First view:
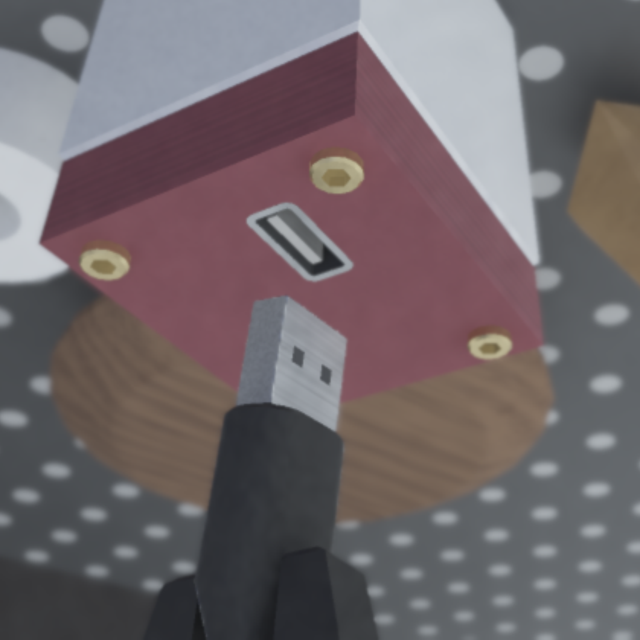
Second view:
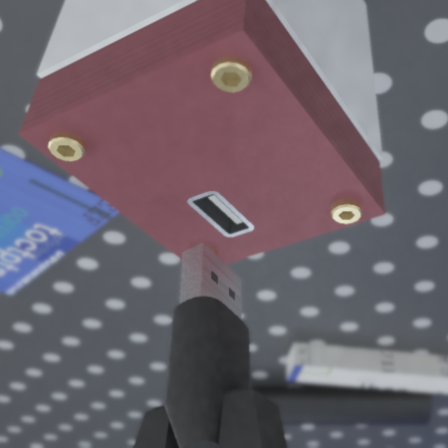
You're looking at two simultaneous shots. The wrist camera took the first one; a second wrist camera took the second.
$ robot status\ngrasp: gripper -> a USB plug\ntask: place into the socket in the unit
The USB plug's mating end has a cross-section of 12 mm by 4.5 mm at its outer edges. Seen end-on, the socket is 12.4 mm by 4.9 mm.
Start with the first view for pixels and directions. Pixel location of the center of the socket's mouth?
[301, 243]

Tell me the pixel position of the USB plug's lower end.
[301, 319]

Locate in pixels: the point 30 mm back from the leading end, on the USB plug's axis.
[259, 610]

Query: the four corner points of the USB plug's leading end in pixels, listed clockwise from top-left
[252, 299], [287, 293], [348, 337], [315, 342]

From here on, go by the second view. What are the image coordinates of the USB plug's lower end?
[212, 265]

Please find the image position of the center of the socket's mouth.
[221, 214]

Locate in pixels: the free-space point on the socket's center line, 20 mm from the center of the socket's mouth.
[212, 311]

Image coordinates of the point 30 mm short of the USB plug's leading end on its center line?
[209, 425]

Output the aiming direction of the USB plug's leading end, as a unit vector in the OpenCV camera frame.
[-0.09, -0.64, 0.76]

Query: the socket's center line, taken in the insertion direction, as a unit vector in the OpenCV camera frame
[0.00, -0.77, 0.64]

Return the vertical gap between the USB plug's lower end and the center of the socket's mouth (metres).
0.011 m

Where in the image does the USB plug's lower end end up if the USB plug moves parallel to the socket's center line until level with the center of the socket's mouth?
[217, 215]

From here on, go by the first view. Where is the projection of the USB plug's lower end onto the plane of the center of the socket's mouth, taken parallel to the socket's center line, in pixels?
[307, 241]

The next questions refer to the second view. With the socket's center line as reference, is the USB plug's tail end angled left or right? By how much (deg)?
right, 3°

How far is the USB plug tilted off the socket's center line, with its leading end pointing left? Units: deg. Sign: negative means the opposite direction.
3

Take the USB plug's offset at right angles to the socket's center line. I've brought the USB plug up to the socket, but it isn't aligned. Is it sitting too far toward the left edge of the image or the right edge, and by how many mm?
The left edge, 1 mm

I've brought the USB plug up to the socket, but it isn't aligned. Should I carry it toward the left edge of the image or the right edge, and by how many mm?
The right edge, 1 mm

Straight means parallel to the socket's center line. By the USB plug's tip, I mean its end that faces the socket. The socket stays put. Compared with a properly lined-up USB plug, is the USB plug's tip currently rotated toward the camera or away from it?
The tip is rotated 10° away from the camera.

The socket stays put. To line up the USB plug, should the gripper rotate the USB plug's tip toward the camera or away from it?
Rotate the tip 10° toward the camera.
